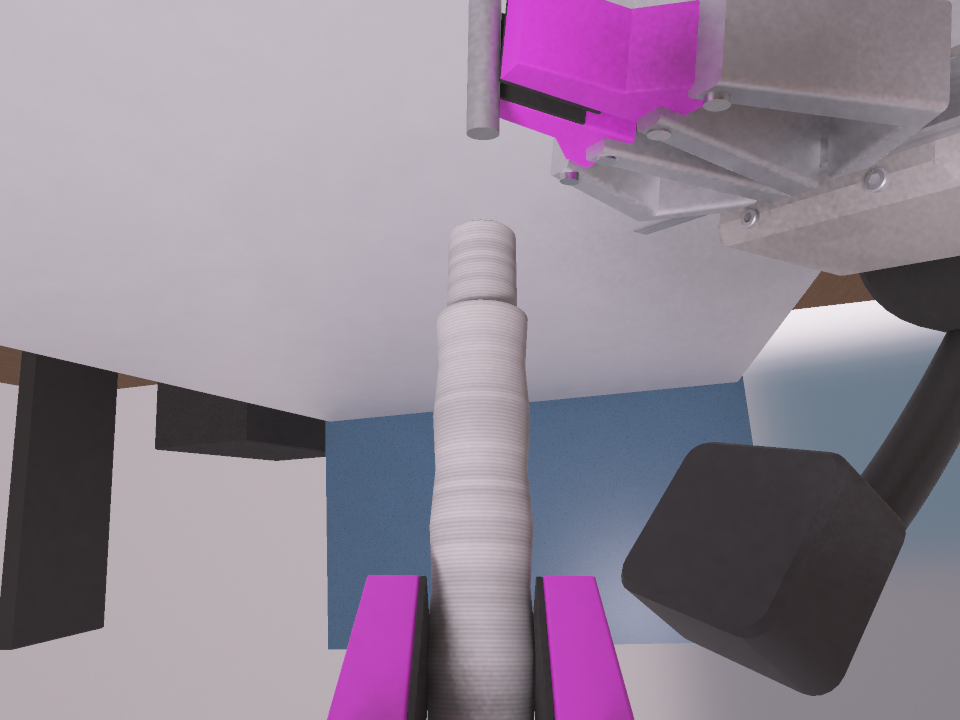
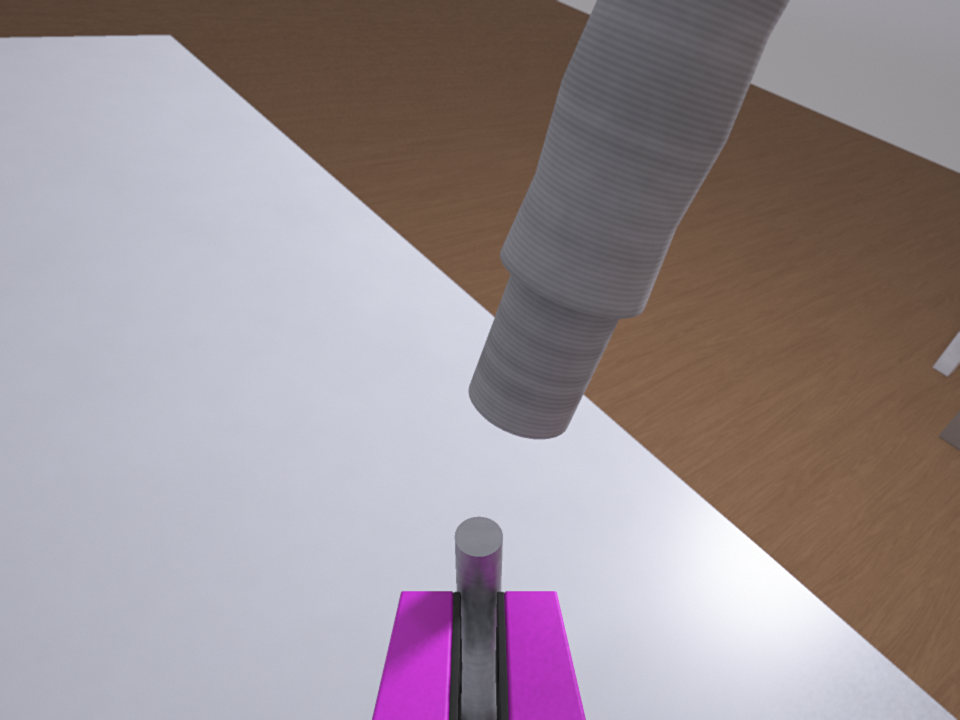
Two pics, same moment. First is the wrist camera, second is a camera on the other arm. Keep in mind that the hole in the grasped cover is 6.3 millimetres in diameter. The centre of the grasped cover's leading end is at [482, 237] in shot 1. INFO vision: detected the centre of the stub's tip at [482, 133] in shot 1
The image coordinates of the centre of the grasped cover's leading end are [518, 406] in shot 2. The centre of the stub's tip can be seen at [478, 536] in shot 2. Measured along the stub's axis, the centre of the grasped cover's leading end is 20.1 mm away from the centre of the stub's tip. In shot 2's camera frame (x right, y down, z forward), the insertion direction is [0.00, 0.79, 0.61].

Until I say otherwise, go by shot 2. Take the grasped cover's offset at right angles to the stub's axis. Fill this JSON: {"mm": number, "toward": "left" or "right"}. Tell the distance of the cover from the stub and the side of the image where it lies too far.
{"mm": 4, "toward": "right"}
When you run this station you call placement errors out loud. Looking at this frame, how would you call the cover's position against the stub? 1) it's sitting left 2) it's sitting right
2
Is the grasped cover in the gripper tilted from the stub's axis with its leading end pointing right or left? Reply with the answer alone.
Left
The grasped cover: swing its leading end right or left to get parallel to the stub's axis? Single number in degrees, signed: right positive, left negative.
17
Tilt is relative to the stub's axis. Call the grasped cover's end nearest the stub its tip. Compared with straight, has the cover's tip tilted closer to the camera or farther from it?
Closer to the camera.
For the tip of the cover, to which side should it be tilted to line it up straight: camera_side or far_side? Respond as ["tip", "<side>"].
["tip", "far_side"]
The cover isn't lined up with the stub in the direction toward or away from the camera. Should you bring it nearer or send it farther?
Nearer
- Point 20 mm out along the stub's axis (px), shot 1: [481, 243]
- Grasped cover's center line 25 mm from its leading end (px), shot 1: [481, 373]
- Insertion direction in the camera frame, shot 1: [0.02, -1.00, 0.07]
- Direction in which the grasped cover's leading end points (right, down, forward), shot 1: [0.00, -0.92, 0.40]
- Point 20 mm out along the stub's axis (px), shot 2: [478, 417]
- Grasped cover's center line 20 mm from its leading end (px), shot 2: [589, 238]
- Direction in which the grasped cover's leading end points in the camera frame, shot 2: [-0.31, 0.82, 0.48]
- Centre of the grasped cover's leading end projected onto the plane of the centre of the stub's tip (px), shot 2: [512, 524]
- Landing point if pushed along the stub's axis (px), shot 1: [484, 123]
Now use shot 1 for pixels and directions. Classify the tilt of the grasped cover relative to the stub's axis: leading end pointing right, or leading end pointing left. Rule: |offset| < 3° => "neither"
neither
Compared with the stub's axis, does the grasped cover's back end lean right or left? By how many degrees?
1° right
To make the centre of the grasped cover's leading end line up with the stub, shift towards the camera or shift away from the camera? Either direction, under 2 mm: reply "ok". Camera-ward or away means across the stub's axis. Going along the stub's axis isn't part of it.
Away
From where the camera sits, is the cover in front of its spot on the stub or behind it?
in front
